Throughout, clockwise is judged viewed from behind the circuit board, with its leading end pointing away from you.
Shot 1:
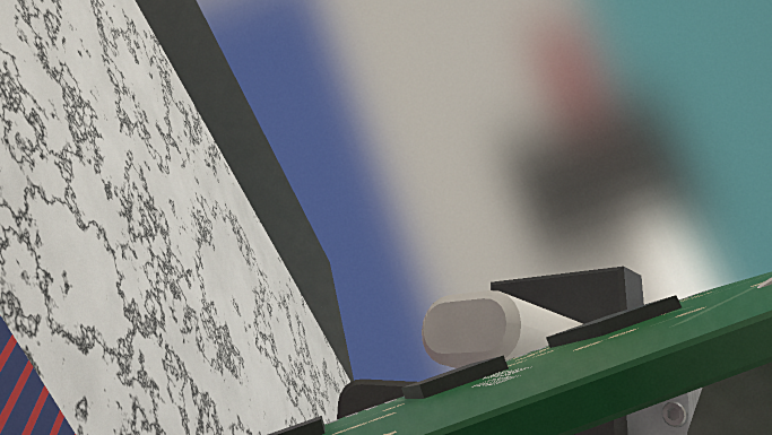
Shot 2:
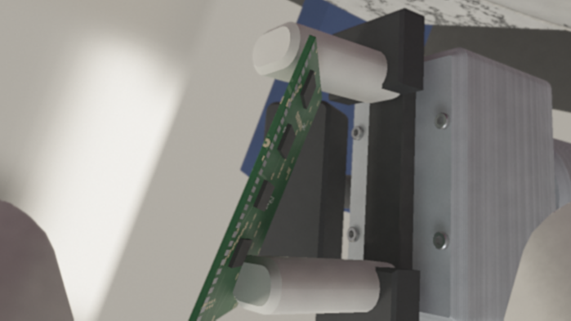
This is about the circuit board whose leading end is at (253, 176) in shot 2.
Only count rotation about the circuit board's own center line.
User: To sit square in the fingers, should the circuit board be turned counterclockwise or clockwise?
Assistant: Clockwise
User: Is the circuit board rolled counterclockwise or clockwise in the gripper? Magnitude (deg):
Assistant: Counterclockwise, 18 deg
